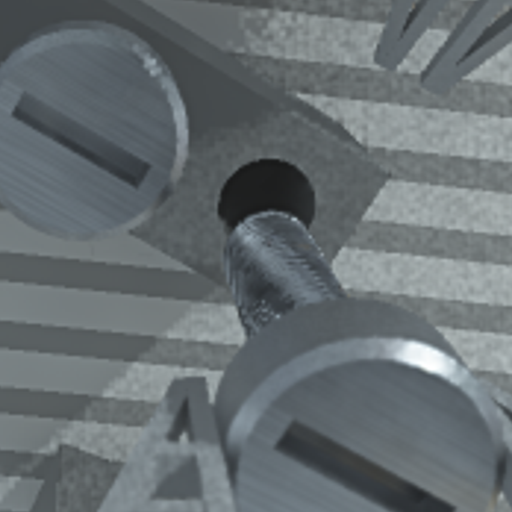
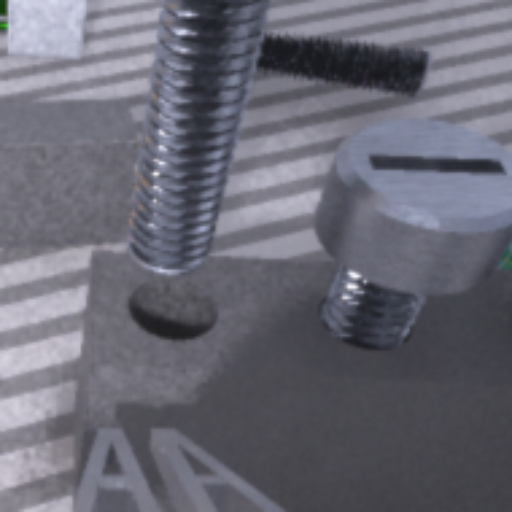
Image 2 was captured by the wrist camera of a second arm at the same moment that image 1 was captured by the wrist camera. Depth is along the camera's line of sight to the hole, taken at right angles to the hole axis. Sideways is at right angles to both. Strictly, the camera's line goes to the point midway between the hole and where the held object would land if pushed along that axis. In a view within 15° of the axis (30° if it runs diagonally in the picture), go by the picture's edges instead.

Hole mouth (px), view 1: (266, 206)
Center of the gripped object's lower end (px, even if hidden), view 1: (268, 255)
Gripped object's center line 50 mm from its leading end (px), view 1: (305, 340)
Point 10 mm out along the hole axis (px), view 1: (272, 218)
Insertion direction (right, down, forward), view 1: [-0.02, -0.36, 0.93]
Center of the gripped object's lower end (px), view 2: (167, 249)
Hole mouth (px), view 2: (173, 308)
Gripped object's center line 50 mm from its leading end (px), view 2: (208, 43)
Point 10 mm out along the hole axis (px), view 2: (180, 277)
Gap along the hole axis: 0.0125 m
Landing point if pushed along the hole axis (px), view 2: (159, 289)
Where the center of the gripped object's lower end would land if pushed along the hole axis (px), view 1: (261, 238)
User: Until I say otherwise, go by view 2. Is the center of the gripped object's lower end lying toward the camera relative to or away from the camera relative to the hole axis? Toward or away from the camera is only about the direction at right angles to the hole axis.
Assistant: Away
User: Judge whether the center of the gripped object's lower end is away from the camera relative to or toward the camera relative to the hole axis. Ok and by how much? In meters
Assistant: Away, 0.0060 m
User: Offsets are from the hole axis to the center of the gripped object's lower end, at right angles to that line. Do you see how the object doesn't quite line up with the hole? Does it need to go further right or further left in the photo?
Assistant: It needs to go further right.
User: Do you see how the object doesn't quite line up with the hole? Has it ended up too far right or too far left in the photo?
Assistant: It's ended up too far left.
